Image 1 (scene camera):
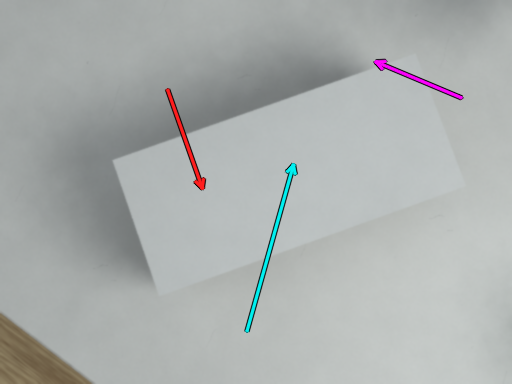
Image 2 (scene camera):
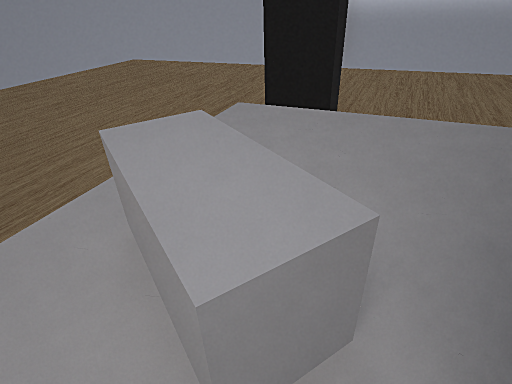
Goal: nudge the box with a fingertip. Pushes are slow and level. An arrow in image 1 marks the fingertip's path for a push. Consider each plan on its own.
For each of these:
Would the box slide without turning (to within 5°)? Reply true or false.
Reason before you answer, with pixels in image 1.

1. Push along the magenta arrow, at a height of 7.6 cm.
Center of mass: (285, 180)
Path: (461, 97) to (376, 61)
Looking along the push, its line passes 9.2 cm right of the center of mass.
Pushing on the right turns it counterclockwise.
Answer: false

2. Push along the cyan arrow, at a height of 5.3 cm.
Center of mass: (285, 180)
Path: (247, 330) to (293, 165)
Looking along the push, its line passes 0.2 cm right of the center of mass.
That leaves almost no lever to turn it.
Answer: true
